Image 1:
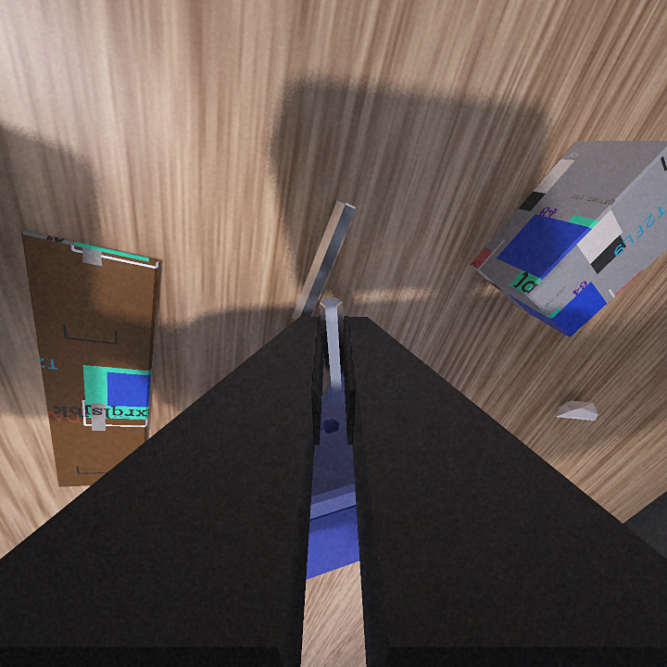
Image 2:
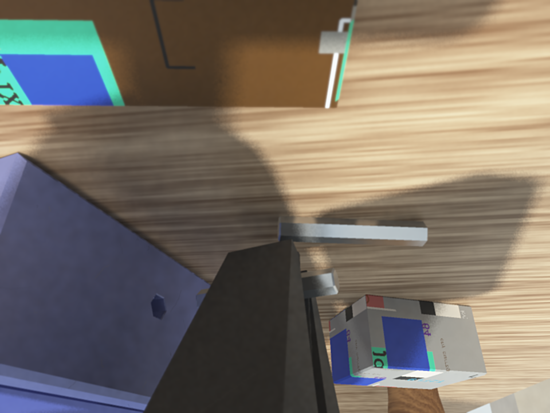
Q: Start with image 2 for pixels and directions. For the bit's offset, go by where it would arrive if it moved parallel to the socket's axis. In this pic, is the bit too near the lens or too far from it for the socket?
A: Too far
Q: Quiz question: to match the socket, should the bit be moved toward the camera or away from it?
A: Toward it
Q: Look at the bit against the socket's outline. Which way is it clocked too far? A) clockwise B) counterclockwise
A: A
